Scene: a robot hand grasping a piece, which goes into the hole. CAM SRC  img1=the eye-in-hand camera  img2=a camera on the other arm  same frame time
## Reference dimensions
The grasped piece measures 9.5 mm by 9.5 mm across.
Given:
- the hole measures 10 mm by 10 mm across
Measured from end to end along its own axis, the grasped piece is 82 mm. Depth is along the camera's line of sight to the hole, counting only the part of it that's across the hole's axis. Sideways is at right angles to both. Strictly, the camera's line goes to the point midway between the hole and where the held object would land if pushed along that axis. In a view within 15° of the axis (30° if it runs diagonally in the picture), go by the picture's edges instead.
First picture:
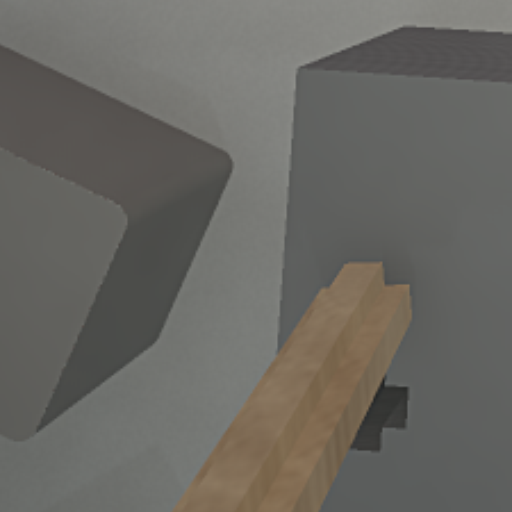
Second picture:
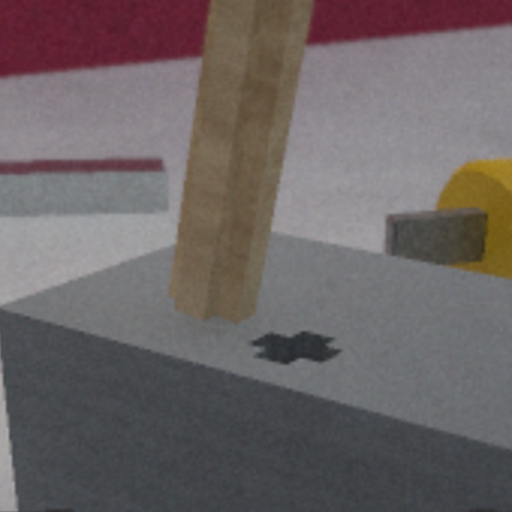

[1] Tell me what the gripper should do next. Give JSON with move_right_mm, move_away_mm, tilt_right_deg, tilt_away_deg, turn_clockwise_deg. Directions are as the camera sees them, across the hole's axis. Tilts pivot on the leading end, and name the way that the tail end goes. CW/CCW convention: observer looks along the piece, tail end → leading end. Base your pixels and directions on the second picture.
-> {"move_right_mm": 9.5, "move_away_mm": -7.6, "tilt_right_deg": -10, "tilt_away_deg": 2, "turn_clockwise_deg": 5}
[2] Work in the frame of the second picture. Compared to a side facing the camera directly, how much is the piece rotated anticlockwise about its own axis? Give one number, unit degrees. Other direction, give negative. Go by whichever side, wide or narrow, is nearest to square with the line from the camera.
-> -30
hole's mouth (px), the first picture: (363, 404)
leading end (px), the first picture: (367, 303)
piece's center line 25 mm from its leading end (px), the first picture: (262, 484)
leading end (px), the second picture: (211, 305)
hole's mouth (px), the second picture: (295, 347)
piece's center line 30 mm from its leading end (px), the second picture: (257, 29)
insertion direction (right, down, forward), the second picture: [-0.01, 0.86, 0.51]
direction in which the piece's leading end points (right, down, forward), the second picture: [-0.18, 0.82, 0.54]
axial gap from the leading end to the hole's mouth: 2.2 mm
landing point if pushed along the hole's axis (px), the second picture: (211, 324)
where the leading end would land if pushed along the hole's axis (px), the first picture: (375, 294)
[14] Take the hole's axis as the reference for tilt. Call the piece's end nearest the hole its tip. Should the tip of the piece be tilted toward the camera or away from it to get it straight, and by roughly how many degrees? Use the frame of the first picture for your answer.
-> Away from the camera, 5°
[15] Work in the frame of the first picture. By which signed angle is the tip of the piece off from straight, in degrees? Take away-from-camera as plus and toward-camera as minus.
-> -5°
